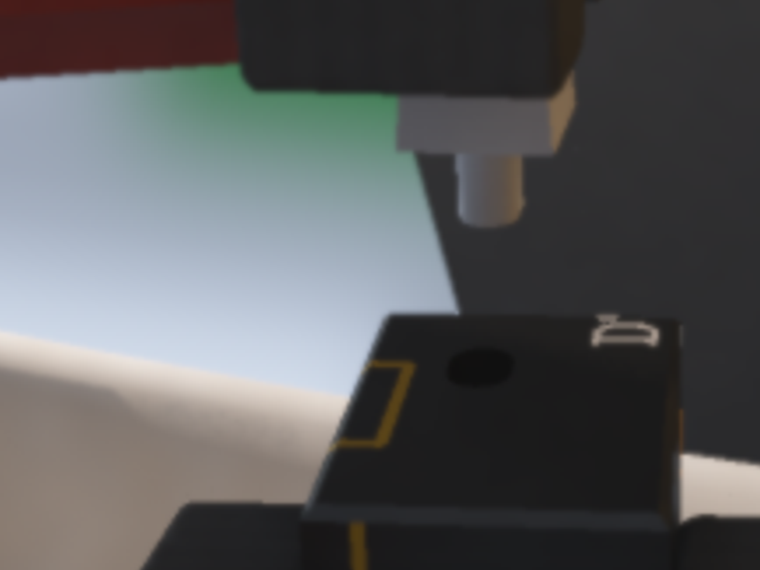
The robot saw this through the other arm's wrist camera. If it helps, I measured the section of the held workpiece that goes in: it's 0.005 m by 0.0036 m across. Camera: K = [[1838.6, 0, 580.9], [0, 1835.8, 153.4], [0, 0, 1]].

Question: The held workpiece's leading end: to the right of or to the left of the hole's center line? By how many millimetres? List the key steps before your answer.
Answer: Leading end at (491, 212), hole at (480, 367)
Gap along the axis ≈ 11.3 mm
Pushed straight in, it lands at (497, 379)
Its miss has a component of 16.4 px to the right
Scale that way ≈ 15.83 px/mm
Offset = 16.4 / 15.83 = 1.0 mm
So: 1.0 mm right
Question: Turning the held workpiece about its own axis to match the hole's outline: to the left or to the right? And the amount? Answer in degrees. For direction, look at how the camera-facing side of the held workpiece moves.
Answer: 3° right
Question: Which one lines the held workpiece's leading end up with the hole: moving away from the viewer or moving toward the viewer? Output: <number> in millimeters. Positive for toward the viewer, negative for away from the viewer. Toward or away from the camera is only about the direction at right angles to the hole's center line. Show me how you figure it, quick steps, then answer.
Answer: Leading end at (491, 212), hole at (480, 367)
Gap along the axis ≈ 11.3 mm
Pushed straight in, it lands at (497, 379)
Its miss has a component of 12.7 px toward the viewer
Scale that way ≈ 7.08 px/mm
Offset = 12.7 / 7.08 = 1.8 mm
So: -1.8
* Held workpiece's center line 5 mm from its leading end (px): (488, 134)
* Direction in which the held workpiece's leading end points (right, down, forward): [0.02, 0.94, 0.33]
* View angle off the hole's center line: 64°
